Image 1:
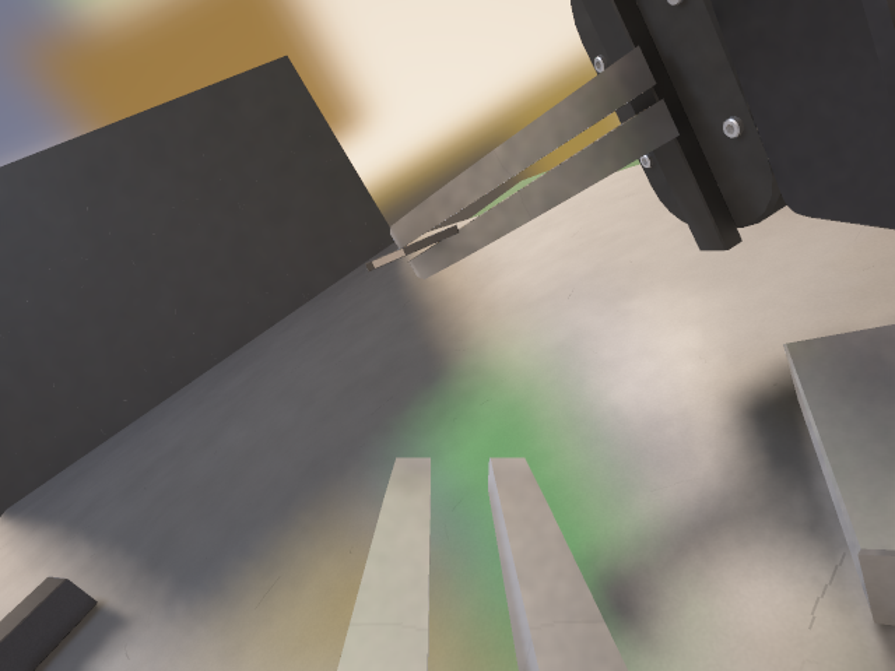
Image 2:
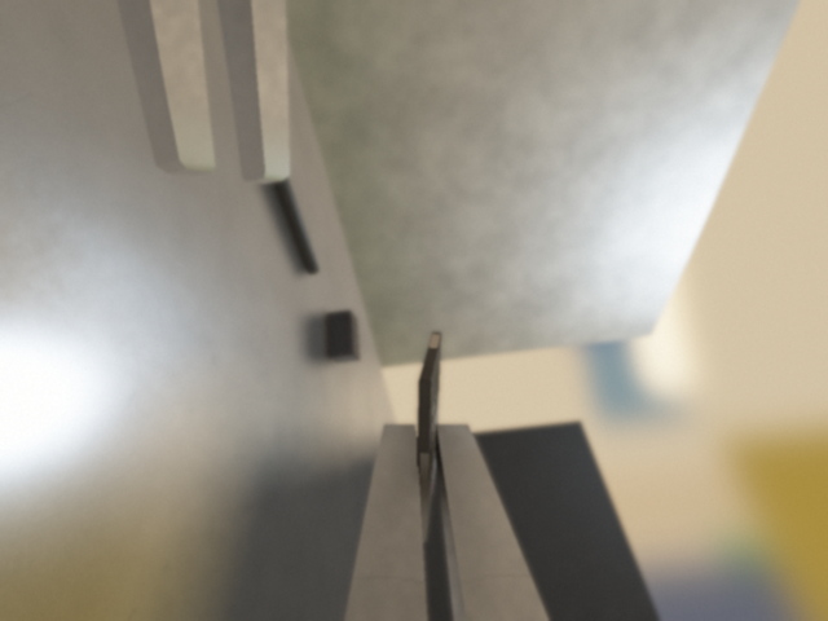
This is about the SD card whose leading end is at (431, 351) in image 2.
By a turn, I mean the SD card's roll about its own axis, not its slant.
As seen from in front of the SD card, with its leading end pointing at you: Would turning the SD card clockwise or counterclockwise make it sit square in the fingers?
counterclockwise
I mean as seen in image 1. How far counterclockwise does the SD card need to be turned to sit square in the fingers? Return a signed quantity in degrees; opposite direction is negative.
9
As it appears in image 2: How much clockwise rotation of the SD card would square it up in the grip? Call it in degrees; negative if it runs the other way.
-9
